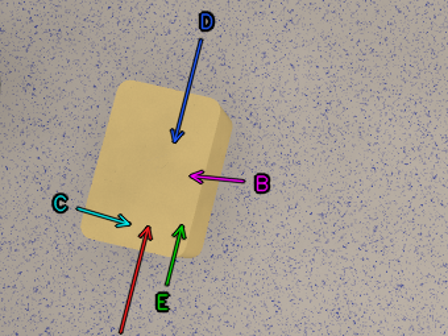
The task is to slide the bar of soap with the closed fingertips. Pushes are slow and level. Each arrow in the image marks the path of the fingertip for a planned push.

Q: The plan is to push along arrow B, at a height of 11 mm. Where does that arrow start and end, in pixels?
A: From (243, 181) to (191, 175)

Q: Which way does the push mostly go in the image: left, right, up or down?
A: left

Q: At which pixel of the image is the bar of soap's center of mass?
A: (161, 172)

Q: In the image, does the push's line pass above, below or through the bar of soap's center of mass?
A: Through it

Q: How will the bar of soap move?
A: It slides along with almost no turn.
